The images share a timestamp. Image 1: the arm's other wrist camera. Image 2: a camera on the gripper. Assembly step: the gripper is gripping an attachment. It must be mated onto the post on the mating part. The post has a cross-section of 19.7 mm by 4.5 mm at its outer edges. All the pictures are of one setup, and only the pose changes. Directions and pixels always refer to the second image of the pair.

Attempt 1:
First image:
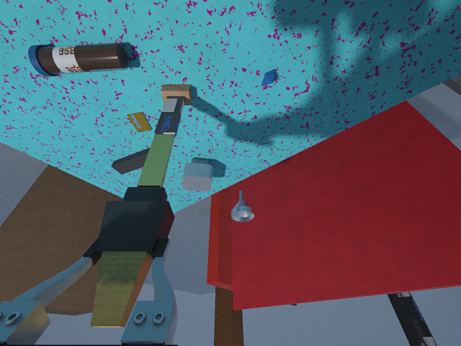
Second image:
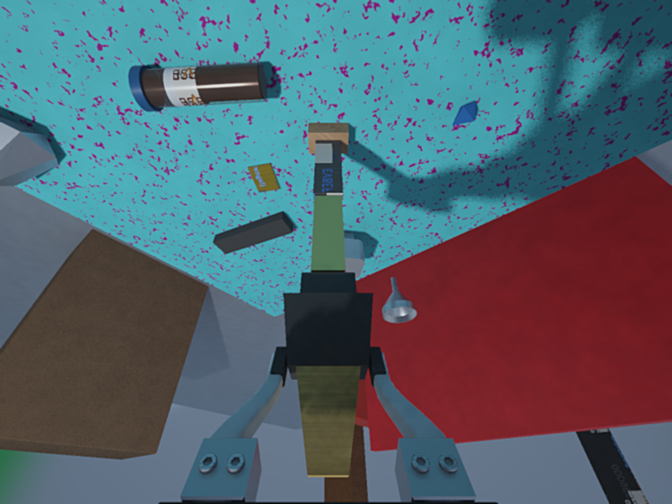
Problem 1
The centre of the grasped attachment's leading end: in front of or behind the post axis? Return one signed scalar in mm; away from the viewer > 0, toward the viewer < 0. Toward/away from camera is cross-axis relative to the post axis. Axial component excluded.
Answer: 0.0
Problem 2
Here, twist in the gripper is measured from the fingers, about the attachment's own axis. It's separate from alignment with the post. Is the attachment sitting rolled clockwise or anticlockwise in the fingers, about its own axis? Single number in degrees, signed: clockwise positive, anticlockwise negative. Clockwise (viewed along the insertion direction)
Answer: 0
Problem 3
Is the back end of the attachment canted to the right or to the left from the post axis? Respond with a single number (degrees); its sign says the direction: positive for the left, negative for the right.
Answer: 0
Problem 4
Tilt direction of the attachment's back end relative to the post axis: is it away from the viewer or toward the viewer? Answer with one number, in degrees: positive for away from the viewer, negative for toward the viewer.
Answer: 0
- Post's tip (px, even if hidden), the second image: [328, 274]
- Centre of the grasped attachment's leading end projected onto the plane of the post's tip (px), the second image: [328, 274]
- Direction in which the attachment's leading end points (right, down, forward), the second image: [0.00, -0.76, 0.65]

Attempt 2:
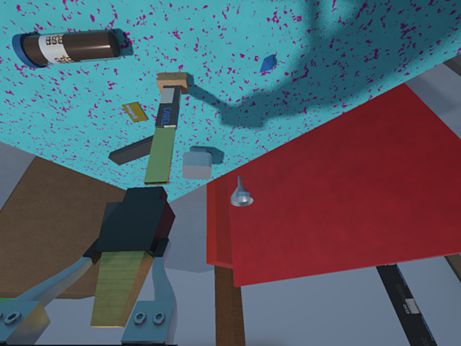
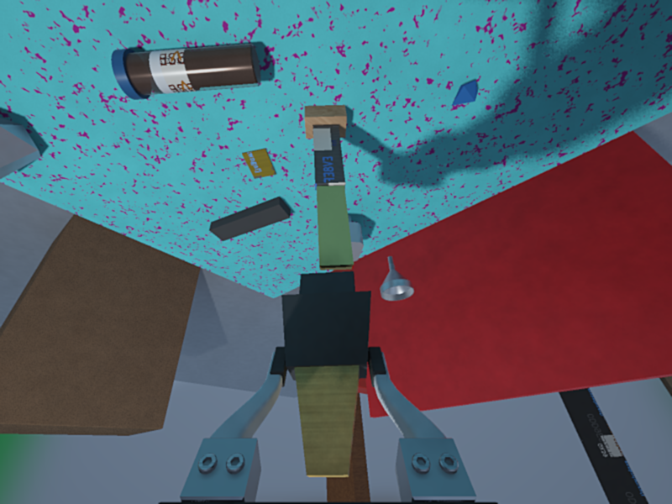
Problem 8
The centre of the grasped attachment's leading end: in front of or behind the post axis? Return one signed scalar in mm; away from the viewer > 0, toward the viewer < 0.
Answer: -0.7
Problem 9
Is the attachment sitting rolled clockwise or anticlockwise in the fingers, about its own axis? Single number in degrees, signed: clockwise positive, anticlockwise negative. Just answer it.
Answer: -5
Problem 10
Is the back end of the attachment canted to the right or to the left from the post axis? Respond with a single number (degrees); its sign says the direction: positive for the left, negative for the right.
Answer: +3
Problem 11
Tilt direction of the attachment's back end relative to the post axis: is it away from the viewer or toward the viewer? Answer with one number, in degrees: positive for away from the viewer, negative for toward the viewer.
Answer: -5
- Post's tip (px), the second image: [336, 268]
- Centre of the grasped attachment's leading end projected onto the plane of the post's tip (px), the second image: [327, 268]
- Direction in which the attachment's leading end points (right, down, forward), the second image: [0.00, -0.76, 0.65]

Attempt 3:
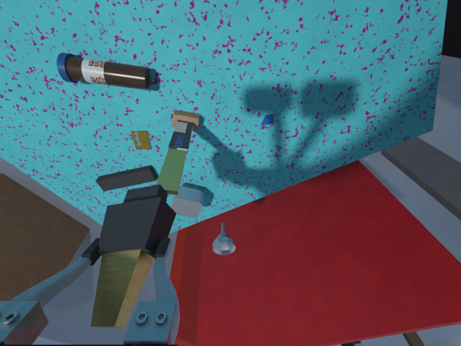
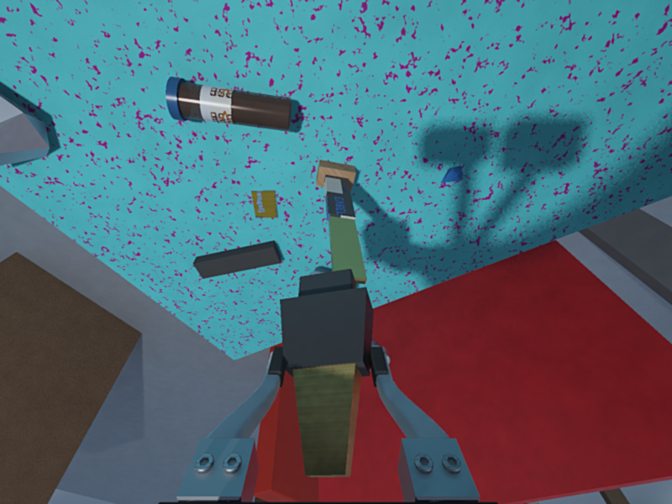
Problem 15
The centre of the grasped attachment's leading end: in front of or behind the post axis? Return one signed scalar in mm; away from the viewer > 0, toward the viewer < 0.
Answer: -6.5
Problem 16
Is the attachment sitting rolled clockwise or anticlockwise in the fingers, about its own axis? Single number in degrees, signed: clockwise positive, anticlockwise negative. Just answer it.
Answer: -15
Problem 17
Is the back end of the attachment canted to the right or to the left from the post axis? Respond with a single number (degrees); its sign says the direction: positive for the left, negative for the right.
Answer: +3
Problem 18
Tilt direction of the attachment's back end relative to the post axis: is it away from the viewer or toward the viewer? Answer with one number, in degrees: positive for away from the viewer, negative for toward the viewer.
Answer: +12
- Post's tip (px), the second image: [350, 281]
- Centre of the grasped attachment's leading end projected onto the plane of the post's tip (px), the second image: [327, 274]
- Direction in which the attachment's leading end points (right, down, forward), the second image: [0.00, -0.76, 0.65]

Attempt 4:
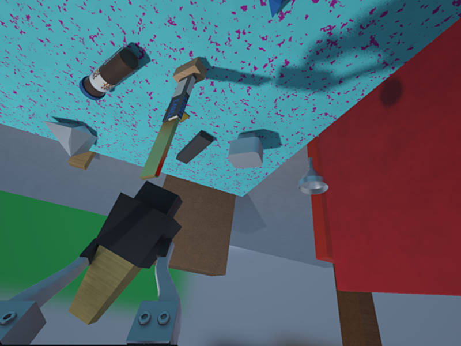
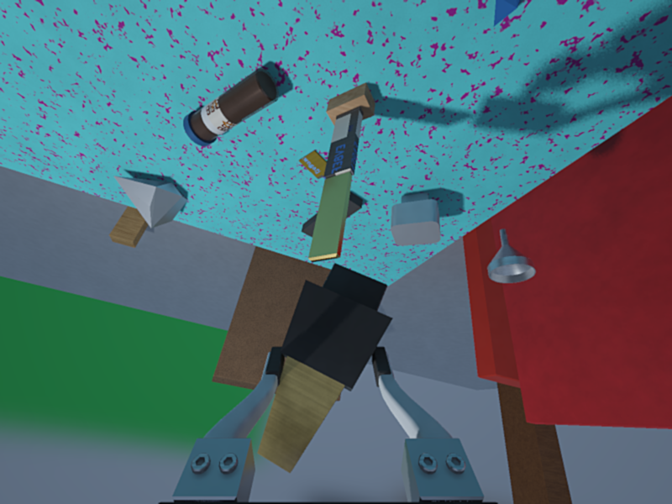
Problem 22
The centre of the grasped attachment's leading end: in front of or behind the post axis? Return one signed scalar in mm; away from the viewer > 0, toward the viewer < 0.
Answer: -10.7
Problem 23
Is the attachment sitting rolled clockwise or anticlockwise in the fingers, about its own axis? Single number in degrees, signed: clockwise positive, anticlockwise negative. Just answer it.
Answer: -2
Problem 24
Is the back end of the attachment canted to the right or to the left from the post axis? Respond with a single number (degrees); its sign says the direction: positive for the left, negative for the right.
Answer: +17
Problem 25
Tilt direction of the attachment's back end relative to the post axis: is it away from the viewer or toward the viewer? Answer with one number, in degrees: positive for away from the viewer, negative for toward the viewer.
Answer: +5
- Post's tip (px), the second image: [323, 259]
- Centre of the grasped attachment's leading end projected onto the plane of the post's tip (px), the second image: [362, 255]
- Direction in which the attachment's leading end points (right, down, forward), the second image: [0.43, -0.80, 0.41]

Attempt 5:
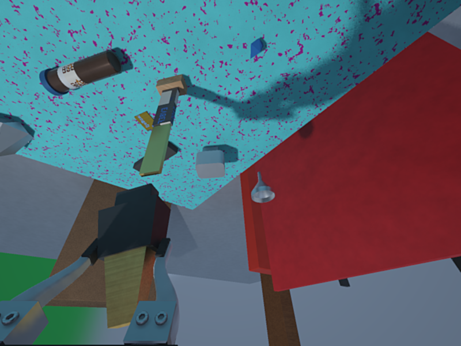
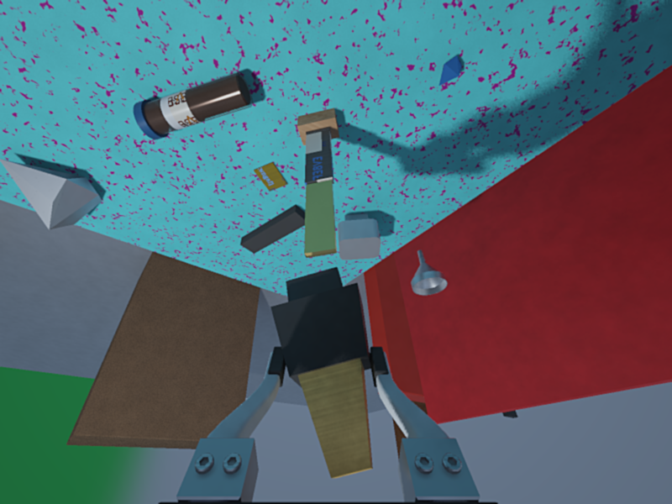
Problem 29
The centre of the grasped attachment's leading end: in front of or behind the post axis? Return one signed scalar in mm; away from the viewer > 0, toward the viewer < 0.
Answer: -4.4
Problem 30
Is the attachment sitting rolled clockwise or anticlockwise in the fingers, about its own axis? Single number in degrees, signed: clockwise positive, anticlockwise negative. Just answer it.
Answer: -12
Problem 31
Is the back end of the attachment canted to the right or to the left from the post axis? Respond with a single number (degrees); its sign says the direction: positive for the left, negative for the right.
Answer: -9
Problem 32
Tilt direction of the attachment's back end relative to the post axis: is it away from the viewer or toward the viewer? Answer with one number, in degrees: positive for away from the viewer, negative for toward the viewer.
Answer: -2
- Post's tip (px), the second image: [320, 254]
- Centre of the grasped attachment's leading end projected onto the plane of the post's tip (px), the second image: [314, 250]
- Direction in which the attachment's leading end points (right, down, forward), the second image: [-0.19, -0.75, 0.63]

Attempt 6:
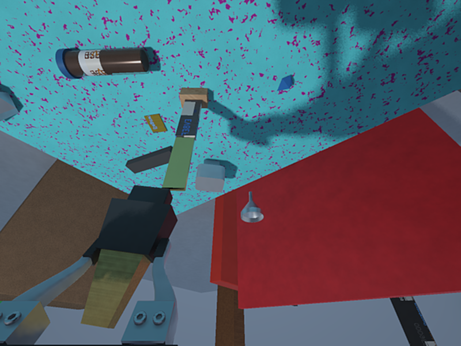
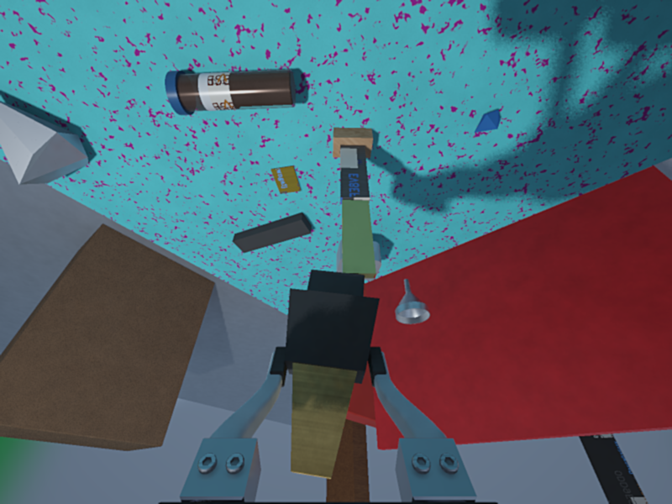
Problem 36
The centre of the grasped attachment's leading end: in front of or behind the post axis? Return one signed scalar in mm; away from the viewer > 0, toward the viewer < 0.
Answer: -8.7
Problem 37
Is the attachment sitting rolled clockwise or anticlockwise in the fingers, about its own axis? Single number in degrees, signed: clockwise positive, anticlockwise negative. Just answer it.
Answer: 0
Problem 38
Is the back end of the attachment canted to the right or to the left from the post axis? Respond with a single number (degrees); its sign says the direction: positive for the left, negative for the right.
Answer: +6
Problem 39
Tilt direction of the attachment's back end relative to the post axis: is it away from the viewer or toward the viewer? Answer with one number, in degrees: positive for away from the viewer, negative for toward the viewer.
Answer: +1
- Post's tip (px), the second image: [359, 277]
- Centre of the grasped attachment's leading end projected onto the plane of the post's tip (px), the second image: [337, 268]
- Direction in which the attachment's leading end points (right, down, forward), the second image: [0.13, -0.77, 0.62]
